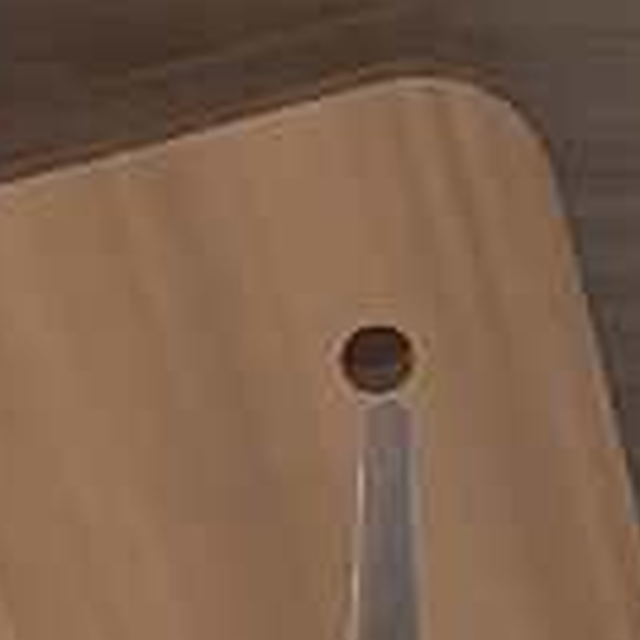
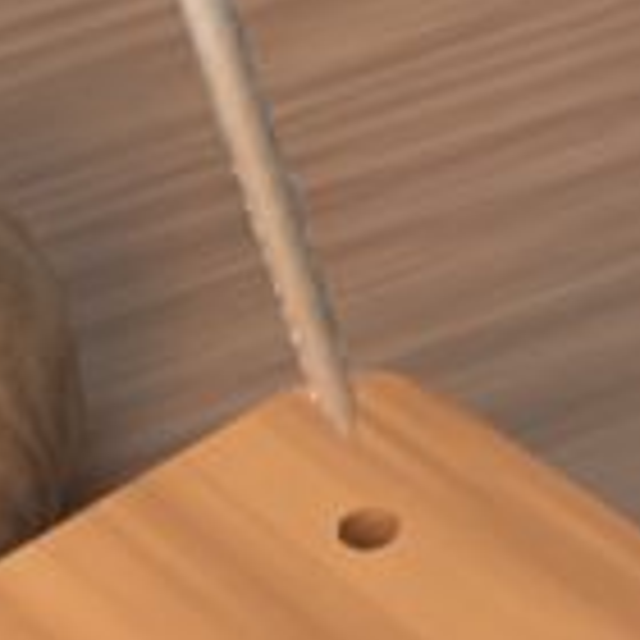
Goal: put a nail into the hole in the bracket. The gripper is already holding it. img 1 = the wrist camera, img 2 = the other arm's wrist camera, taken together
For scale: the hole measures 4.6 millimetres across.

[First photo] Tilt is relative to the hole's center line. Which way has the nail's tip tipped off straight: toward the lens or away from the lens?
Away from the lens, by 4°.

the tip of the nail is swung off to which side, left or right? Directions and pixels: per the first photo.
right
